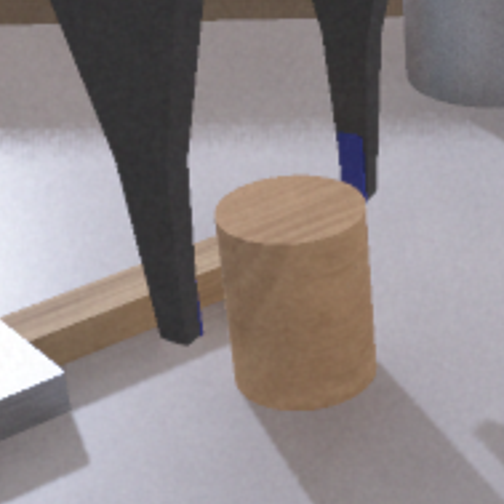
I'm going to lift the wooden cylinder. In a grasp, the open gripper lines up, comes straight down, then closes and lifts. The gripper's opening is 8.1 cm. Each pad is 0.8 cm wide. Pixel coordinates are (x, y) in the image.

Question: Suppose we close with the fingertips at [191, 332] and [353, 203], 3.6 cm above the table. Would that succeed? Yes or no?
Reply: Yes
